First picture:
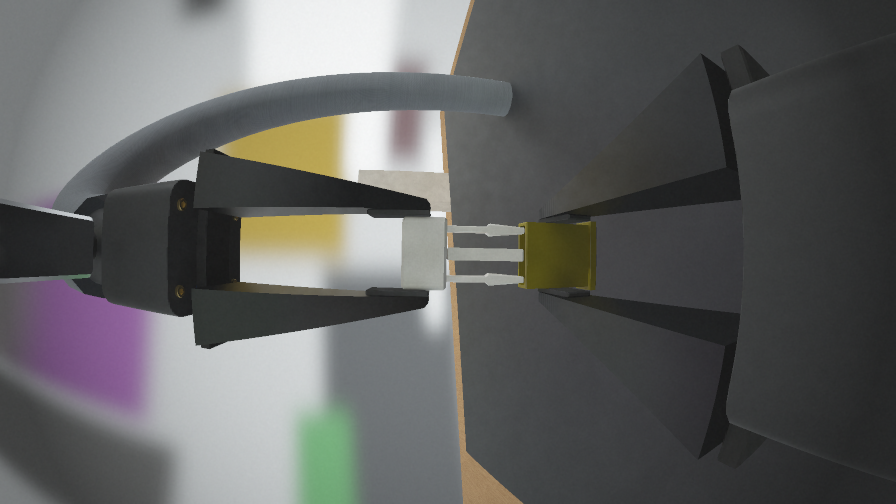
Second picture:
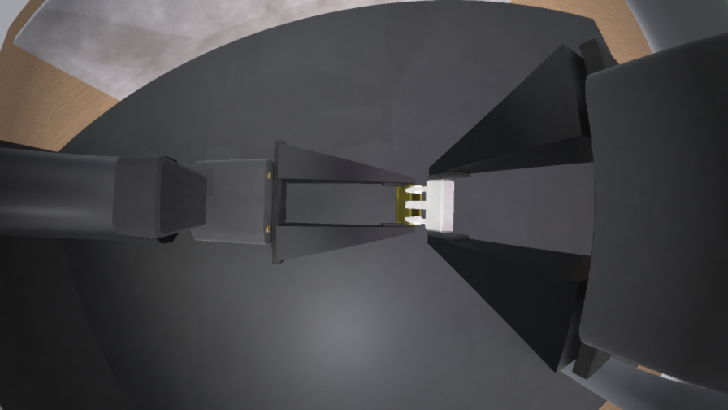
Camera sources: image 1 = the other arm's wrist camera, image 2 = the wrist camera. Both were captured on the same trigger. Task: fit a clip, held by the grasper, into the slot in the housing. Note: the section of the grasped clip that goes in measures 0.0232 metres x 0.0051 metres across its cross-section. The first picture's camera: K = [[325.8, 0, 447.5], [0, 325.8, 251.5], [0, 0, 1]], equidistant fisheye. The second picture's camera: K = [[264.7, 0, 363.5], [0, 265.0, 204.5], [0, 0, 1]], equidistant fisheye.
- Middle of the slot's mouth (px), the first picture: (522, 255)
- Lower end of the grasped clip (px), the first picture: (522, 255)
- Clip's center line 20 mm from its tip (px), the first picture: (470, 254)
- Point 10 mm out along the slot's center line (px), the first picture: (498, 255)
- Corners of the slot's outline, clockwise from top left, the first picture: (519, 226), (525, 225), (524, 285), (518, 284)
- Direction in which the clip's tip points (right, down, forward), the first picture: [1.00, 0.02, 0.03]
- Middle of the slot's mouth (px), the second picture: (415, 204)
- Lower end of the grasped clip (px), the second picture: (408, 204)
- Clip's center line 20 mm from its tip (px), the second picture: (423, 205)
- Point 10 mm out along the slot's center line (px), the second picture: (420, 204)
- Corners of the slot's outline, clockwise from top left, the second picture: (411, 186), (420, 187), (419, 222), (411, 222)
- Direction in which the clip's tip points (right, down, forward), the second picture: [-0.28, -0.01, 0.96]
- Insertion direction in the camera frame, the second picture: [-0.12, 0.00, 0.99]
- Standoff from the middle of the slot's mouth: 2 mm
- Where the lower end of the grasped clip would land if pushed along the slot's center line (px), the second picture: (407, 204)
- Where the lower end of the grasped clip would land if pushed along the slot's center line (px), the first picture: (527, 255)

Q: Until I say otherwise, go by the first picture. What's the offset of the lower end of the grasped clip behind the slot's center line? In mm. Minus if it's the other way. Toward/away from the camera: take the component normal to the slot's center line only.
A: -6

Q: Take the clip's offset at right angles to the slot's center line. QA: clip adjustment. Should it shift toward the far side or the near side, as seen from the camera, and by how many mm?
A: Far side, 6 mm

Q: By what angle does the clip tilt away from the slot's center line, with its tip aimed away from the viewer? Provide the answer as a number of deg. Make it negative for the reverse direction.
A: -9

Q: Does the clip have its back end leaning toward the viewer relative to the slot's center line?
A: No

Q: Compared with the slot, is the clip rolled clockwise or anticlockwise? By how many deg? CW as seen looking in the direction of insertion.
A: 0 degrees

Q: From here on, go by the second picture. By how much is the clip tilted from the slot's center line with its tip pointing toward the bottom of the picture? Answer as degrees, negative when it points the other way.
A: -1

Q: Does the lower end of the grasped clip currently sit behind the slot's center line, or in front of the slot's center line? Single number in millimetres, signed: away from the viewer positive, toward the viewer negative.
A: -6

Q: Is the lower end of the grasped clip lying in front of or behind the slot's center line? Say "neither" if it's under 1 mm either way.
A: In front
